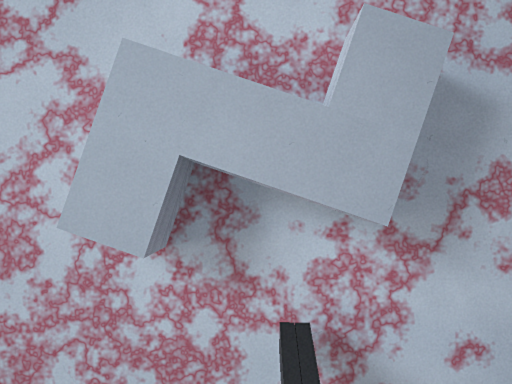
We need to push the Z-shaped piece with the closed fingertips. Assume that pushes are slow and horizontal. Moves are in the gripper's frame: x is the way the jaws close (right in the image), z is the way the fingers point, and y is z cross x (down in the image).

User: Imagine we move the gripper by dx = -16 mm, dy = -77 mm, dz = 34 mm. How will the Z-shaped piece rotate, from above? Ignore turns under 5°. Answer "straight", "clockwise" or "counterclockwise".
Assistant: counterclockwise

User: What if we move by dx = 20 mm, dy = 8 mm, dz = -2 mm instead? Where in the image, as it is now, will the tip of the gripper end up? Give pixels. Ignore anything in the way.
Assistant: (355, 357)

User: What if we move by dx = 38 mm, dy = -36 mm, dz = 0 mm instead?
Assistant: (434, 236)
